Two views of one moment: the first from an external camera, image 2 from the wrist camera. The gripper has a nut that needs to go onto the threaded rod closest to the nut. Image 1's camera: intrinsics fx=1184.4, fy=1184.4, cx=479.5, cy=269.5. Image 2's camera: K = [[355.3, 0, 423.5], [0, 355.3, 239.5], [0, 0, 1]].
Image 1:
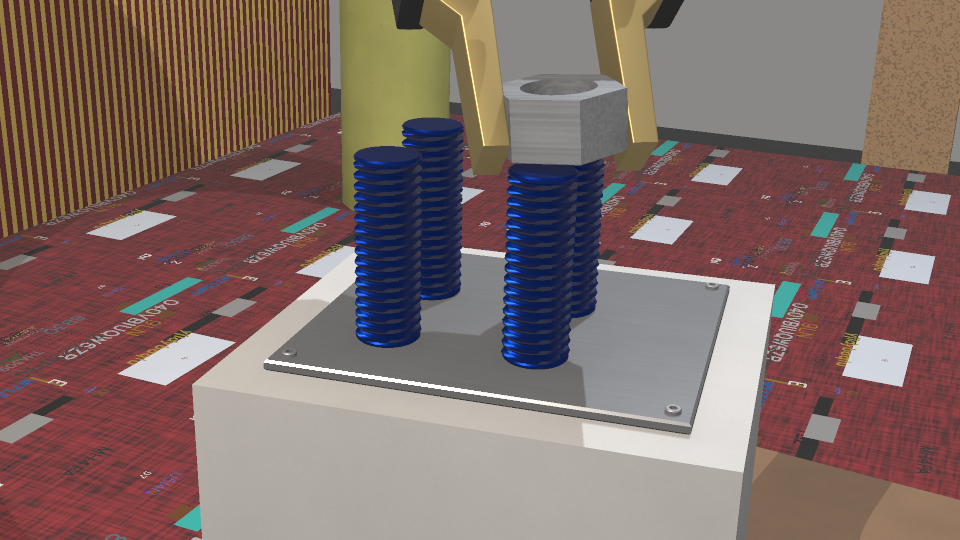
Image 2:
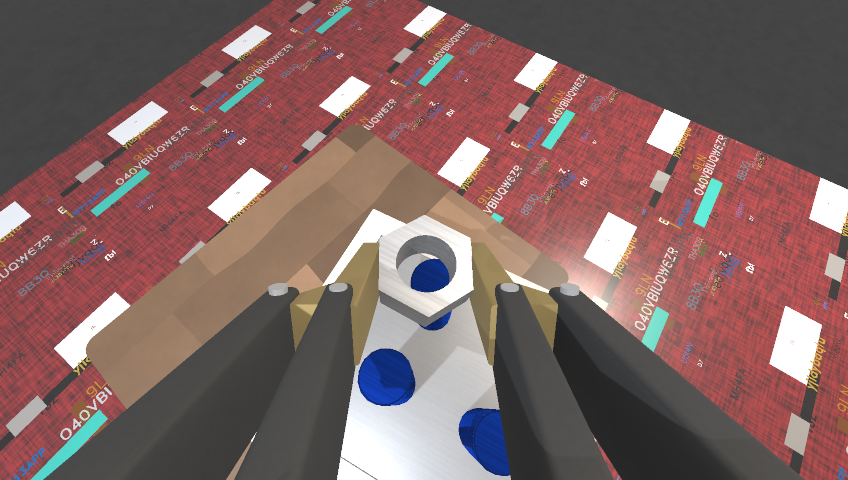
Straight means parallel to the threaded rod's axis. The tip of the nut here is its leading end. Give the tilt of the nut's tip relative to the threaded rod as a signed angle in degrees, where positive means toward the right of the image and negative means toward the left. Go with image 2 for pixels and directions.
-4°
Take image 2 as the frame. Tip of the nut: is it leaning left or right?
Left.
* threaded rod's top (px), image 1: [543, 169]
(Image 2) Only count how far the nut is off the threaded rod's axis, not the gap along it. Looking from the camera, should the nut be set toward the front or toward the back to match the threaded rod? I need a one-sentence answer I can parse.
It should be set toward the back.
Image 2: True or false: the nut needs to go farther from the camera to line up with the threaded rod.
True
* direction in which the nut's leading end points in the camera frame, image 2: [-0.08, 0.41, 0.91]
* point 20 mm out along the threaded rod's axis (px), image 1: [546, 96]
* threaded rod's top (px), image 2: [434, 280]
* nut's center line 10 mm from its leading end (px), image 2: [424, 269]
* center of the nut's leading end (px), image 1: [560, 148]
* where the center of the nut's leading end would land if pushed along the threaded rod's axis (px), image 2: [422, 282]
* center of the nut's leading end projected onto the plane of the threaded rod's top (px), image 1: [559, 167]
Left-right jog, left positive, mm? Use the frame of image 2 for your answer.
-4.8 mm
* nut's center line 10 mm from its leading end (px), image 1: [559, 112]
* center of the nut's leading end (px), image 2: [422, 278]
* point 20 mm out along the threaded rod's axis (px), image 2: [436, 262]
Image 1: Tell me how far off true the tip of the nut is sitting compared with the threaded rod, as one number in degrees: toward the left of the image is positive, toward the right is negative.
-4°
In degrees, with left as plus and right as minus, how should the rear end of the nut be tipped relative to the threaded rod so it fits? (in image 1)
-4°
